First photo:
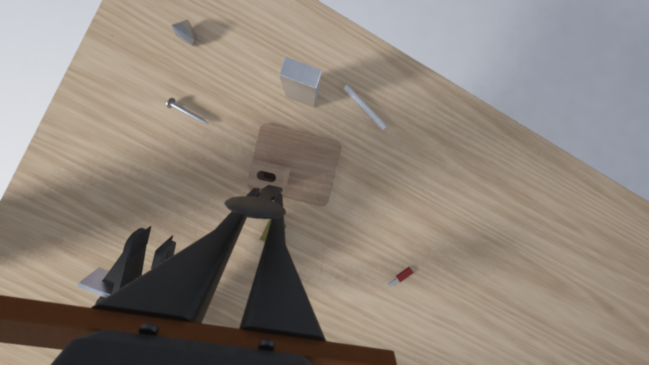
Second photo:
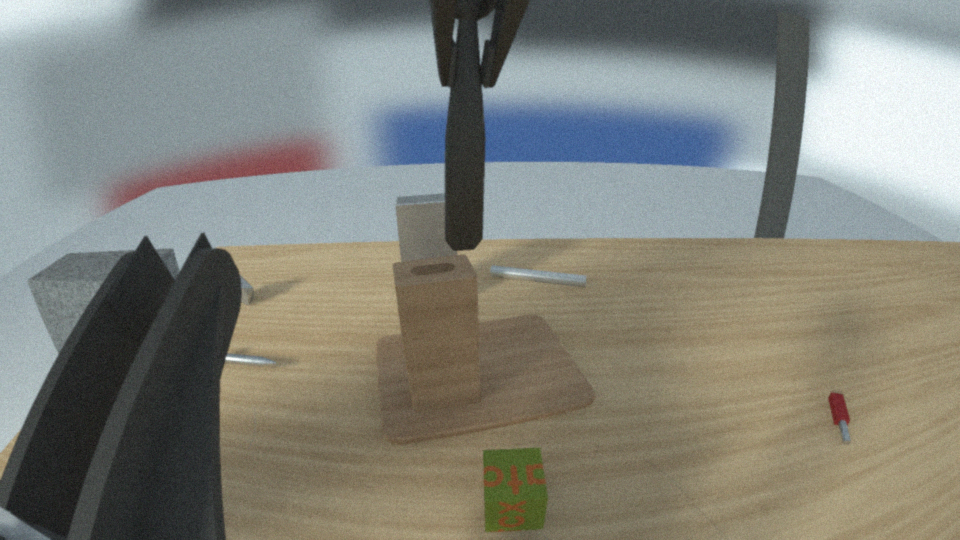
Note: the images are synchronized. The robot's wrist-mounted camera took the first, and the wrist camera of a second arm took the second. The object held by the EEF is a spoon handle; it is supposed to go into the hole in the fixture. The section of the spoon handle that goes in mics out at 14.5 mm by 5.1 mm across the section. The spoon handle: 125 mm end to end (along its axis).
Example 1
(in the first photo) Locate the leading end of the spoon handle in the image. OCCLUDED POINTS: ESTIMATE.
(274, 188)
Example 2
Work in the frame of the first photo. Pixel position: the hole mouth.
(266, 176)
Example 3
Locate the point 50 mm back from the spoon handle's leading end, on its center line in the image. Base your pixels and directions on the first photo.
(269, 194)
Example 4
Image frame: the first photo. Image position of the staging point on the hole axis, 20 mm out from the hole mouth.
(262, 177)
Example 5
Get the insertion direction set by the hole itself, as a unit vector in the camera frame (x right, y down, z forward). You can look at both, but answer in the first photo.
[-0.07, -0.06, 1.00]
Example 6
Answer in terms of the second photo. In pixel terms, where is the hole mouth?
(433, 268)
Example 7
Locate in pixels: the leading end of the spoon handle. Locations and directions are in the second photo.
(463, 249)
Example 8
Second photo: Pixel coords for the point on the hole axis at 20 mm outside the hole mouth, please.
(429, 221)
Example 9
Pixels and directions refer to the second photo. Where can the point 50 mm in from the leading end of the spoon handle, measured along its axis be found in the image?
(465, 115)
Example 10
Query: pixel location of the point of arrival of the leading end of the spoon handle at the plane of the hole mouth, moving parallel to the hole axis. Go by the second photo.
(464, 273)
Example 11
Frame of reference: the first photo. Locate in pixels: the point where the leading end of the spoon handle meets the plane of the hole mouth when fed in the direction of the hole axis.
(276, 187)
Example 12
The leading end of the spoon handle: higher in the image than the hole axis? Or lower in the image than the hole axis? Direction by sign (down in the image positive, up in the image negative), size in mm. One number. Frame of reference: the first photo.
+10.4
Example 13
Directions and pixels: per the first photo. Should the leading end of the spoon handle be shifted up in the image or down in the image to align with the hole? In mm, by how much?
up, 10.4 mm
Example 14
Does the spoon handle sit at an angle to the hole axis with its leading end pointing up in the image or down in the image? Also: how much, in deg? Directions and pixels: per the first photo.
0 degrees
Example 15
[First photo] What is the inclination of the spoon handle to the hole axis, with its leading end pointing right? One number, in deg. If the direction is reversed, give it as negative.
-3
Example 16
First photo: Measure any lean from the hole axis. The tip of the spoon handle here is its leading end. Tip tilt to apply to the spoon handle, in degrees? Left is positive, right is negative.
-3°
